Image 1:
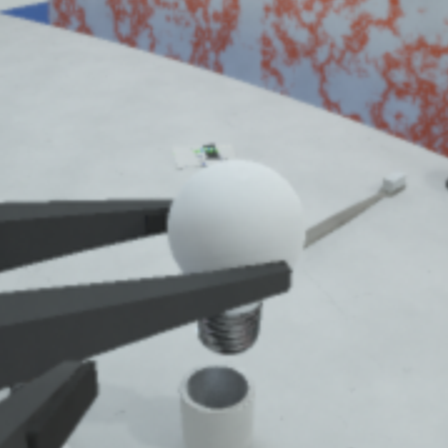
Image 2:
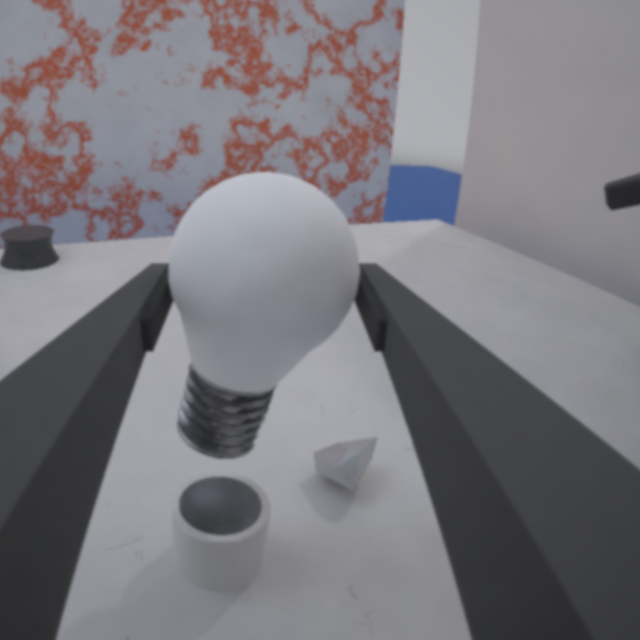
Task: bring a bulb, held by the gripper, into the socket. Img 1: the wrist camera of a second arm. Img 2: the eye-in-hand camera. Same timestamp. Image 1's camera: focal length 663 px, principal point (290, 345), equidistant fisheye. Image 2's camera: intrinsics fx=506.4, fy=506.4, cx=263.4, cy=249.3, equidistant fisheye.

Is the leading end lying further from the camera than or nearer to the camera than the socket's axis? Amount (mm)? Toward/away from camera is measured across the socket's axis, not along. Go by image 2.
5.5 mm further
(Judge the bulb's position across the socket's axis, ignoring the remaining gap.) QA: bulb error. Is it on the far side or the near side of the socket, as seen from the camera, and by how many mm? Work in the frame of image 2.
Far side, 5.5 mm
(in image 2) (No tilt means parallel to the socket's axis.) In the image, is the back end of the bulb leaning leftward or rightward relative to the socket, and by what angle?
Rightward, 11°
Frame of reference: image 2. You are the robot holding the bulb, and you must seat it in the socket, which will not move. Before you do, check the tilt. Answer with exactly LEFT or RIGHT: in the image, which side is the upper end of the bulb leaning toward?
RIGHT
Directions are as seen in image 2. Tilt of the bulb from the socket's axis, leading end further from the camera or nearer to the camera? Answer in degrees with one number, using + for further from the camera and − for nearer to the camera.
2
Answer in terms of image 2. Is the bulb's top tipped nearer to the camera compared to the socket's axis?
Yes
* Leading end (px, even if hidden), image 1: (228, 332)
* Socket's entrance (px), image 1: (217, 386)
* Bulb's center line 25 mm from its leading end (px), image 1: (231, 290)
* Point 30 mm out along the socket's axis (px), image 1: (216, 332)
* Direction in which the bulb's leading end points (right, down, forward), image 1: [-0.12, 0.64, 0.76]
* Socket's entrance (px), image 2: (220, 504)
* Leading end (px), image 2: (216, 432)
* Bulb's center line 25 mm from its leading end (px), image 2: (235, 366)
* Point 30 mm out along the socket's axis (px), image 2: (222, 436)
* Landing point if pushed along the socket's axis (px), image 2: (215, 492)
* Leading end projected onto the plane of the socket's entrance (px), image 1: (227, 381)
